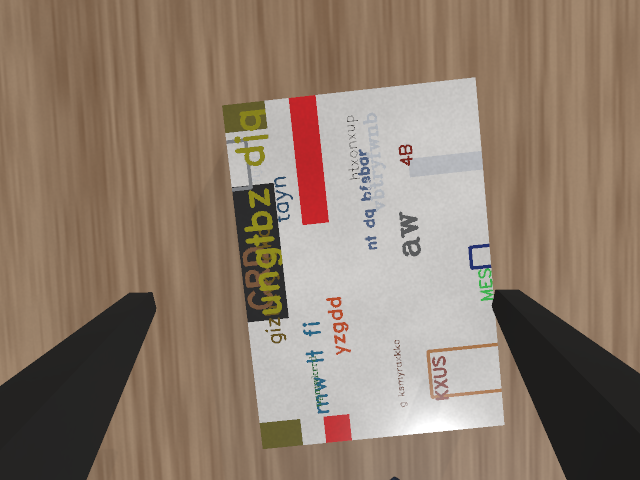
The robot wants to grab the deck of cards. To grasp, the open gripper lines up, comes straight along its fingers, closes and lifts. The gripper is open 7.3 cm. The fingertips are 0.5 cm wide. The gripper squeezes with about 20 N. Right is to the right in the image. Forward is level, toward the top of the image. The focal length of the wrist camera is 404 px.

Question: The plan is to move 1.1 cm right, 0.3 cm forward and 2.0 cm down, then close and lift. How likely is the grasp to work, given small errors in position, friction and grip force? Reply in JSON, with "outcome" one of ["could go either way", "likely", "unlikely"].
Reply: {"outcome": "likely"}

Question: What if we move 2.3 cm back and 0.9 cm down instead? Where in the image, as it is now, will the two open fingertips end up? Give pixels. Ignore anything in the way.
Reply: (172, 385) and (475, 383)
